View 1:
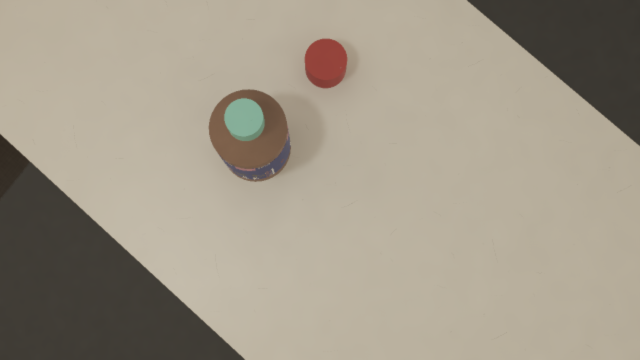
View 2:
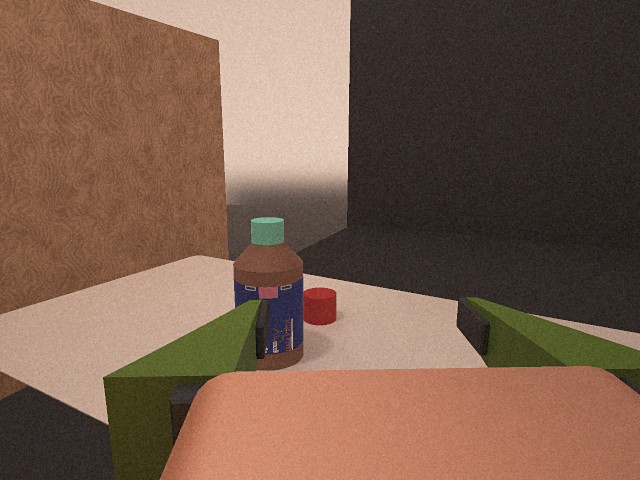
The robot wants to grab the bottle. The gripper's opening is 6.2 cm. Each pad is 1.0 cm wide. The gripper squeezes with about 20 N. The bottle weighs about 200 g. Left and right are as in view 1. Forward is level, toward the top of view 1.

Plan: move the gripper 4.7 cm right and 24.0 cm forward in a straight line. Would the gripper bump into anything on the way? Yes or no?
No
